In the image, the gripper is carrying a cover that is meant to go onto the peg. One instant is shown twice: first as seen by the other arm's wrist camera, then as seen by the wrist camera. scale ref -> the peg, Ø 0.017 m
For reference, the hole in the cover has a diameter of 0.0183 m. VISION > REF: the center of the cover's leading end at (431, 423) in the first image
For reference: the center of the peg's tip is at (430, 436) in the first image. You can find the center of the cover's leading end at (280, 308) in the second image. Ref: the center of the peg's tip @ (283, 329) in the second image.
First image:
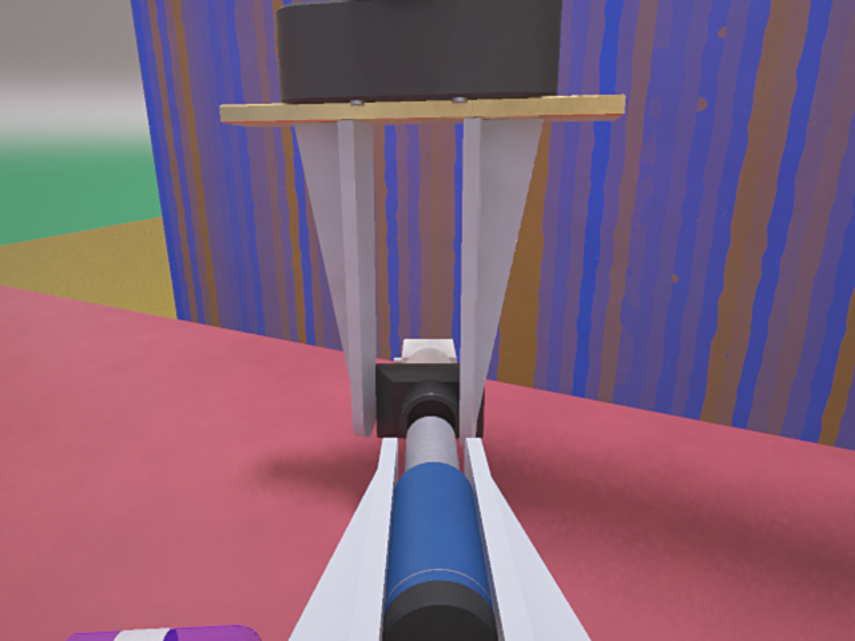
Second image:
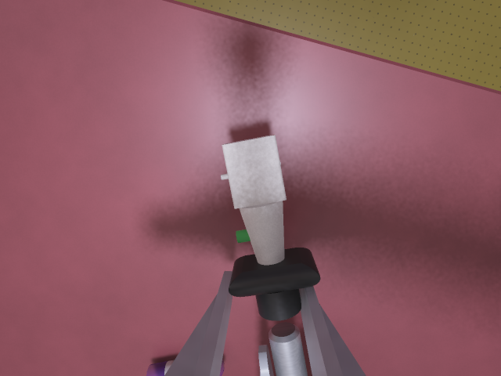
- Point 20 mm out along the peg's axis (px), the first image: (429, 413)
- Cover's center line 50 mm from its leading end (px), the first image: (429, 377)
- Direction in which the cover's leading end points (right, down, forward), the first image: [0.00, 0.22, -0.97]
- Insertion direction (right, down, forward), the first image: [0.00, 0.22, -0.98]
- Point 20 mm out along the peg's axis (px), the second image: (276, 294)
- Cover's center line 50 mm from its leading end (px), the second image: (263, 218)
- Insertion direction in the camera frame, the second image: [0.19, 0.97, 0.15]
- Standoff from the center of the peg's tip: 12.0 mm
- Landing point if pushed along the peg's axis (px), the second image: (283, 328)
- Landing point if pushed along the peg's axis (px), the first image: (431, 437)
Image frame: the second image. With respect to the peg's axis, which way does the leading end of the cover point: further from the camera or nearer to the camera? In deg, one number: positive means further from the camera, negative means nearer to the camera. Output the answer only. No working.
0
